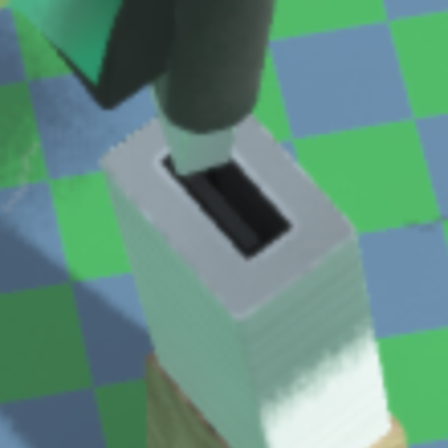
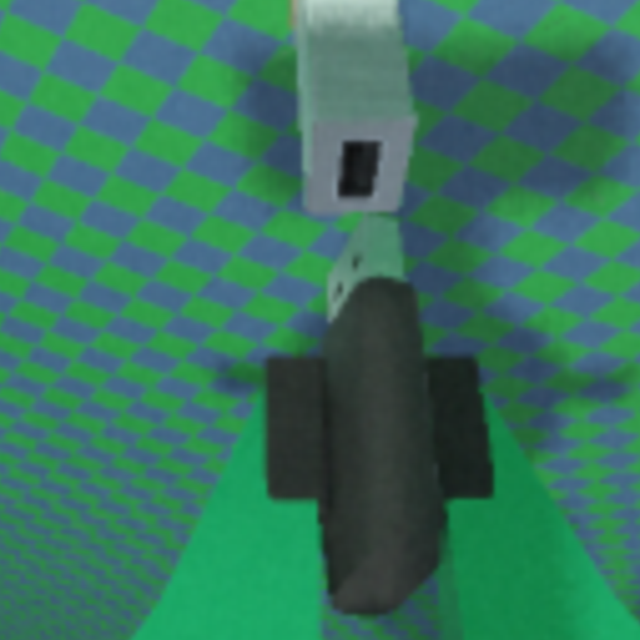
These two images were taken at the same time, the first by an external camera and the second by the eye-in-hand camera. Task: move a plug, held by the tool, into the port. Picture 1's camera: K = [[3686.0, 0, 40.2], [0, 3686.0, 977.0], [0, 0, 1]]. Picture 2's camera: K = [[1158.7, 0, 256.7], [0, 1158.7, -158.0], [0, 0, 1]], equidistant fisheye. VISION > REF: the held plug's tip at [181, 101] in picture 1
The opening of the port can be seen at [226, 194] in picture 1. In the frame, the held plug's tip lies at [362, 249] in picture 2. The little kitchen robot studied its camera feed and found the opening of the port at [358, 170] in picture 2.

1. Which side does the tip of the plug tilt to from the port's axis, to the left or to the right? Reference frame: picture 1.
left
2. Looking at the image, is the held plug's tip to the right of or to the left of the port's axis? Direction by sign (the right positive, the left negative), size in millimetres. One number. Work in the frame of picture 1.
-1.7
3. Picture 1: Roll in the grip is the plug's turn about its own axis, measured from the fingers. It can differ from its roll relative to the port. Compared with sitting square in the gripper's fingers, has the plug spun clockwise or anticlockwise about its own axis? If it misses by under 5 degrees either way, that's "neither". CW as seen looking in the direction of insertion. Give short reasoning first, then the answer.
Across its tip, its midline runs from [154, 109] to [208, 93]
Square in the fingers, that would run from [159, 117] to [204, 85]
So it's rolled about 19° clockwise
So: clockwise
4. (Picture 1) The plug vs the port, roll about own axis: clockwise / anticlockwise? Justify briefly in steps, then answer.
Across its tip, its midline runs from [154, 109] to [208, 93]
Matched to the port, that would run from [159, 117] to [204, 85]
So it's rolled about 19° clockwise
So: clockwise
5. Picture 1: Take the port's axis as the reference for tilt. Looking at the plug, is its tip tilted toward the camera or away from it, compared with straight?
away
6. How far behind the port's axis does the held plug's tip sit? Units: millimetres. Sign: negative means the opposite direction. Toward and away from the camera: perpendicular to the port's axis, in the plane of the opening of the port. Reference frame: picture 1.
+3.6
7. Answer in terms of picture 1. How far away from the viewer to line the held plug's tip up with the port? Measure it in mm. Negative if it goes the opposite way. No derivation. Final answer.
-3.6
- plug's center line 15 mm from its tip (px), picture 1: [191, 23]
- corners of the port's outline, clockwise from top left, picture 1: [158, 161], [205, 127], [294, 227], [247, 262]
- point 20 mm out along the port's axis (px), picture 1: [194, 60]
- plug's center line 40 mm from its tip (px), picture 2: [380, 518]
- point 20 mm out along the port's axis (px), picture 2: [372, 307]
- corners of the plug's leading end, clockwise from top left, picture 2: [364, 210], [399, 220], [360, 285], [327, 276]
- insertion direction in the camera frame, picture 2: [-0.02, -0.60, 0.80]
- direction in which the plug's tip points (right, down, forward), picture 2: [0.02, -0.40, 0.92]
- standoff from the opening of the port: 9.3 mm
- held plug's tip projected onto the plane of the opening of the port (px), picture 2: [356, 188]
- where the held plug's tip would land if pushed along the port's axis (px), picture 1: [196, 162]
